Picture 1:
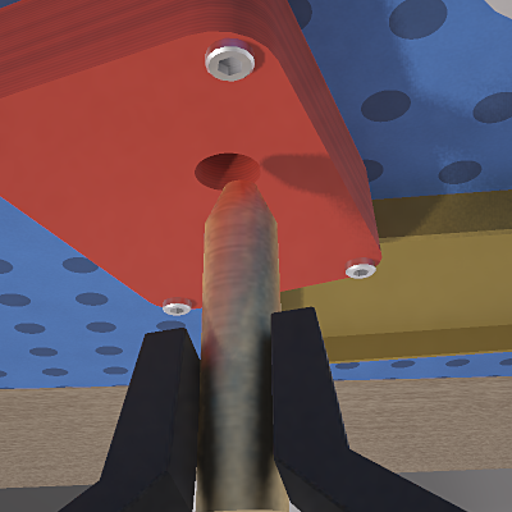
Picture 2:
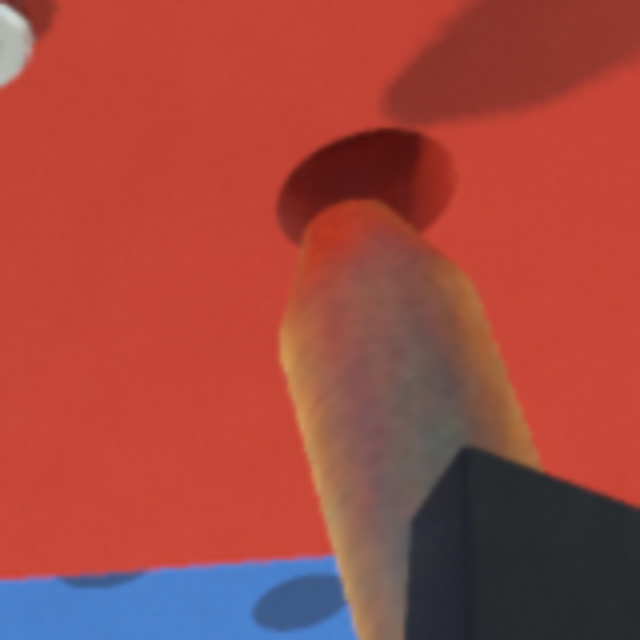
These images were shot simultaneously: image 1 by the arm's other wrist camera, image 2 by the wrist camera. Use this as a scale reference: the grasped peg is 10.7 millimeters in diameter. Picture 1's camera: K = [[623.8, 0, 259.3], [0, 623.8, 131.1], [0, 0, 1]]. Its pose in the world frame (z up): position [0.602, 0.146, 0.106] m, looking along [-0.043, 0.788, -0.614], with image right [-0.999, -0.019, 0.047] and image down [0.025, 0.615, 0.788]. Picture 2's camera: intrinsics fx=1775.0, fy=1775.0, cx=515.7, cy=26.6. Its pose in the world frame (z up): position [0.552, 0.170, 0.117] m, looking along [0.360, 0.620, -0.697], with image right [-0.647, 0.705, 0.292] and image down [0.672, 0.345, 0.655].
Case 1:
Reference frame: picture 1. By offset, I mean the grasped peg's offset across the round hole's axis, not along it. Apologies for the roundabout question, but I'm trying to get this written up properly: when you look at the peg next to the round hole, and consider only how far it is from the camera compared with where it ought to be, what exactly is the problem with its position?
It's too close to the camera
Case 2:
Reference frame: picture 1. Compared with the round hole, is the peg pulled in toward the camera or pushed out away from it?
Pulled in
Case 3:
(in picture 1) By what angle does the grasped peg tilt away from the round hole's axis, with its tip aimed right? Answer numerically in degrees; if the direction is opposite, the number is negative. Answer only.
1
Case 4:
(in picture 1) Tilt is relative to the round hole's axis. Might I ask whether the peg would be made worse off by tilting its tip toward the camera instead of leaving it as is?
Yes
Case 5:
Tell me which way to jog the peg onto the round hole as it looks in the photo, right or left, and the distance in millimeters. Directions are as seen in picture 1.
Left, 2.0 millimeters
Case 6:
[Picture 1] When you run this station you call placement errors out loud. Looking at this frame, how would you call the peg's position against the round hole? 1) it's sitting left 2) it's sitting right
2
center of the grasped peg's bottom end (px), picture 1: [240, 188]
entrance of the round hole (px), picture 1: [228, 172]
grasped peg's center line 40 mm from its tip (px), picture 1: [242, 485]
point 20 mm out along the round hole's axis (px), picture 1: [230, 285]
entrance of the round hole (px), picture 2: [367, 195]
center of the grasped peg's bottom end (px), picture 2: [349, 230]
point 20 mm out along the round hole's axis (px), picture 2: [458, 474]
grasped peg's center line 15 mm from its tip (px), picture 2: [423, 461]
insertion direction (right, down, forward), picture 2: [-0.29, -0.65, 0.70]
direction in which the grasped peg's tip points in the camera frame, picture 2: [-0.31, -0.68, 0.66]
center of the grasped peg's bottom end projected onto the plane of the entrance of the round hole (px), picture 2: [324, 148]
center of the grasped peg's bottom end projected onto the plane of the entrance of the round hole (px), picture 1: [239, 154]
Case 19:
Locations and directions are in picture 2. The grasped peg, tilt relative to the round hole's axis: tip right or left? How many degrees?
left, 1°
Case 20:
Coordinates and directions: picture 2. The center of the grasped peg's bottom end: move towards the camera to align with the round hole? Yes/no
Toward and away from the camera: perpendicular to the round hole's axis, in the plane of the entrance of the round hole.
no
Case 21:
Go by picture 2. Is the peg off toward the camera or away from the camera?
toward the camera
